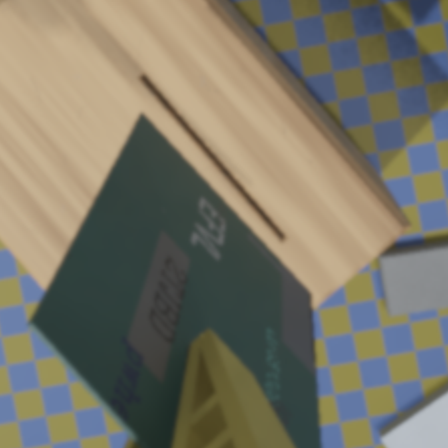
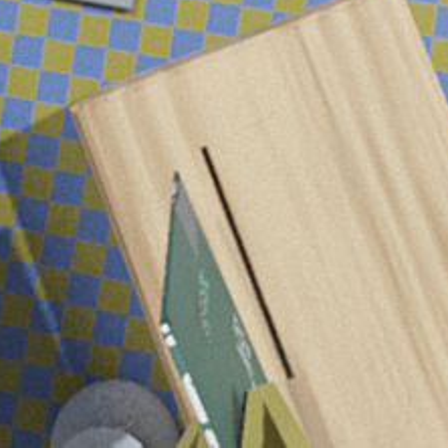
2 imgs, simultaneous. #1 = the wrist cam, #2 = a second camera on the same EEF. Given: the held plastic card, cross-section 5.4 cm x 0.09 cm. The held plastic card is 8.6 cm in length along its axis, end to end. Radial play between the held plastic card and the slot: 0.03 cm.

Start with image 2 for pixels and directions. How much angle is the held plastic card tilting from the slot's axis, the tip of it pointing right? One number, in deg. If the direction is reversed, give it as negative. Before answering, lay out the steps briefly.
Tip at [230, 297]
30 mm back along its center line: [237, 357]
If it were straight, that would be at [218, 358]
The difference has a component of 18.4 px right
At about 6.02 px/mm, that's 18.4 / 6.02 = 3.1 mm
Its back end leans asin(3.1 / 30) = 6° that way, so its tip points left
=> -6

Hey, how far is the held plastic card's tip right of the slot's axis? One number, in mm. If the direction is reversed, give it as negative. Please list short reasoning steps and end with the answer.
Tip at [230, 297], slot at [245, 262]
Gap along the axis ≈ 28.5 mm
Pushed straight in, it lands at [238, 255]
Its miss has a component of 8.7 px left
Scale that way ≈ 4.43 px/mm
Offset = 8.7 / 4.43 = 2.0 mm
=> -2.0

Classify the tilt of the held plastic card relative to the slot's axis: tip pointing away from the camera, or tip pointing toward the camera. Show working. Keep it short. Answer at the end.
Tip at [230, 297]
30 mm back along its center line: [237, 357]
If it were straight, that would be at [218, 358]
The difference has a component of 5.0 px toward the camera
At about 6.13 px/mm, that's 5.0 / 6.13 = 0.8 mm
Its back end leans asin(0.8 / 30) = 2° that way, so its tip points away from the camera
=> away

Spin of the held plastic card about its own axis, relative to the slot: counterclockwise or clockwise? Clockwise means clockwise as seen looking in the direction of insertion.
counterclockwise

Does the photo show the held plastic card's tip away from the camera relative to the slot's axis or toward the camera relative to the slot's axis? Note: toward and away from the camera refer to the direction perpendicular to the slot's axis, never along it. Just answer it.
toward

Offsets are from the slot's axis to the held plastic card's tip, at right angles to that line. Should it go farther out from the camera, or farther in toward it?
Farther out from the camera, 1.3 mm.

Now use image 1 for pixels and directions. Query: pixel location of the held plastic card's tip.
[225, 202]

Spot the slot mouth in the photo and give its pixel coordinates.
[213, 157]

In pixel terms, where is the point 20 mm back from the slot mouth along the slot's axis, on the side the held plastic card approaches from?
[214, 184]

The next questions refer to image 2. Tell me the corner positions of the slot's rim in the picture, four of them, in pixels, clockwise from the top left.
[200, 152], [206, 149], [292, 375], [285, 377]

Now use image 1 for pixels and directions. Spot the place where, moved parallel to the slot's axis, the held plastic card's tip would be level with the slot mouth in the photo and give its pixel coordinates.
[221, 161]
